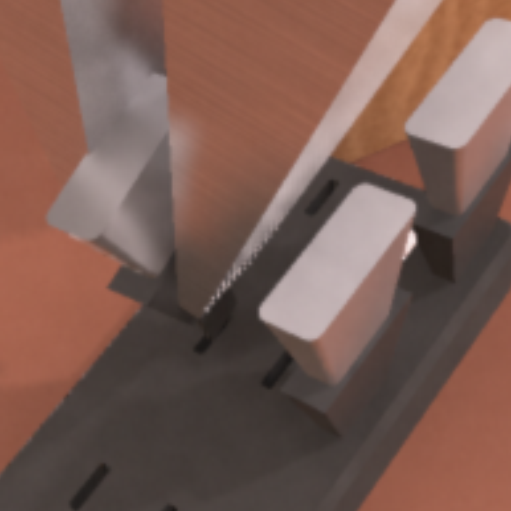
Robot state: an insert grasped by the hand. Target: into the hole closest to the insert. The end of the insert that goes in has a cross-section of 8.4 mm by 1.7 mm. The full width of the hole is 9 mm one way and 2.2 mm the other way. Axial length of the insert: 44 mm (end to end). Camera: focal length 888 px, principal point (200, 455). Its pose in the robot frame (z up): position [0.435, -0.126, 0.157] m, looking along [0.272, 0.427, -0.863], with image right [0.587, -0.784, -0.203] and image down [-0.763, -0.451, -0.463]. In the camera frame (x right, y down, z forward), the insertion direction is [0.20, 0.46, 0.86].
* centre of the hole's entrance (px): (212, 333)
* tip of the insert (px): (222, 319)
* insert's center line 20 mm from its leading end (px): (183, 256)
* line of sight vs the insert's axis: 33°
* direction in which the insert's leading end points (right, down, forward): [0.31, 0.32, 0.89]
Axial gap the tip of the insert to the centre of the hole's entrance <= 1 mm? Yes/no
yes
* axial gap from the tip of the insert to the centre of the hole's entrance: 1 mm
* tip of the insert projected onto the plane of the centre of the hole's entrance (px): (223, 322)
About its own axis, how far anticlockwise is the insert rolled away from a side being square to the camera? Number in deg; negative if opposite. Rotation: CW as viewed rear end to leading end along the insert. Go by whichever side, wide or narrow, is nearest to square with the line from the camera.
30
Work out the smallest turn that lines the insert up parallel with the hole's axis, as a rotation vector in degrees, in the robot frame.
[1, 10, 0]
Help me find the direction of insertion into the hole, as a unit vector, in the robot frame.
[0.00, 0.00, -1.00]
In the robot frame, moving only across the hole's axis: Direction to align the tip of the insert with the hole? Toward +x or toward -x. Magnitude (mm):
3 mm -x
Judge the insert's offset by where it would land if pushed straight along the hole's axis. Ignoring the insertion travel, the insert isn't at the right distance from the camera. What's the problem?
It's too far from the camera.
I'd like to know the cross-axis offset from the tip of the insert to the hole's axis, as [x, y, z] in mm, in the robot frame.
[-2.7, 0.2, 0.0]
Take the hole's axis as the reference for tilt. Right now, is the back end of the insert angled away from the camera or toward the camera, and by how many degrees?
Toward the camera, 6 degrees
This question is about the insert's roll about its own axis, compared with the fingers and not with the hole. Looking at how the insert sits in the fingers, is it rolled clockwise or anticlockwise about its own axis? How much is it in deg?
6° anticlockwise
